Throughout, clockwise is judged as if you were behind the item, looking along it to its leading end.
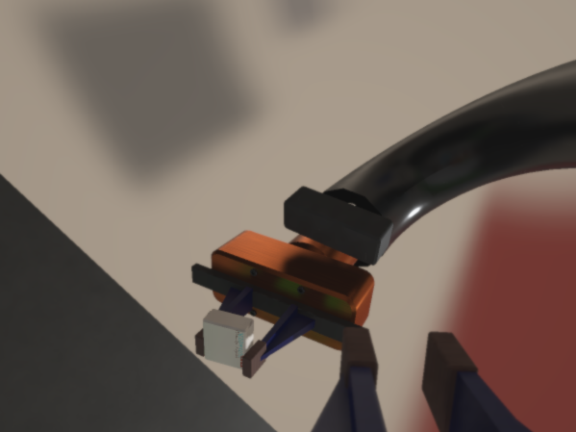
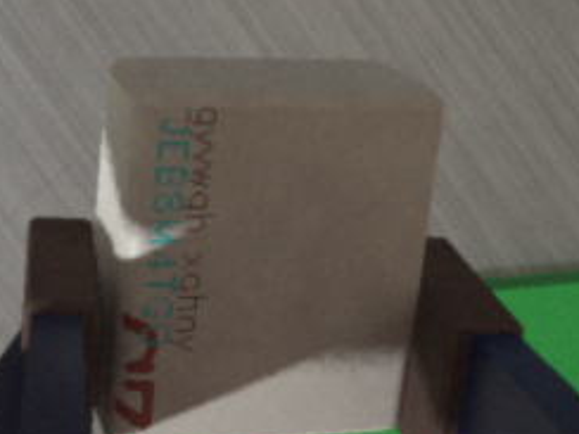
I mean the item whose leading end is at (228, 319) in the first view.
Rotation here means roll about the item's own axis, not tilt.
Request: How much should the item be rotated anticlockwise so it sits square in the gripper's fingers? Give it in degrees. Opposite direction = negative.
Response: 10
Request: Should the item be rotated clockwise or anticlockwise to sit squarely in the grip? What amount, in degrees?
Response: anticlockwise, 10°
